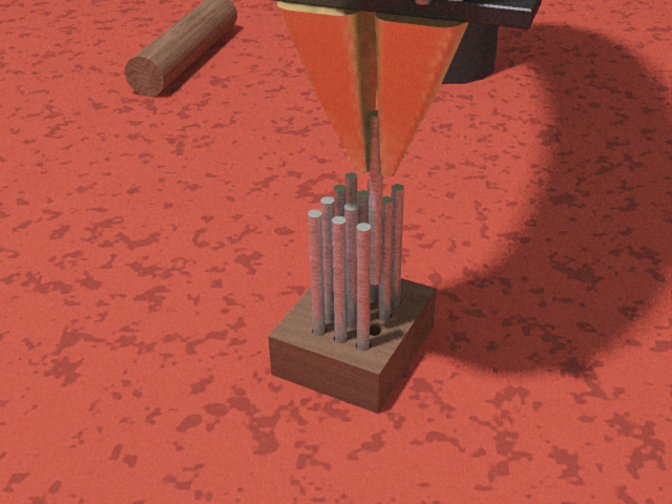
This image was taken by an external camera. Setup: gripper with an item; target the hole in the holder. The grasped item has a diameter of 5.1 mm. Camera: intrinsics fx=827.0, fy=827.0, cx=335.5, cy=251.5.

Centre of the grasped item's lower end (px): [374, 280]
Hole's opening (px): [373, 330]
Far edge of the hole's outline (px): [374, 325]
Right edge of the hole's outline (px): [381, 330]
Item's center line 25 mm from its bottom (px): [375, 228]
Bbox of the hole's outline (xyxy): [366, 325, 381, 335]
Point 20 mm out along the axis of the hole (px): [374, 292]
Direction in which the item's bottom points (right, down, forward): [0.02, 0.81, 0.59]
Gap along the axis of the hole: 25.4 mm
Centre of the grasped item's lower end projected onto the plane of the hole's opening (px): [373, 329]
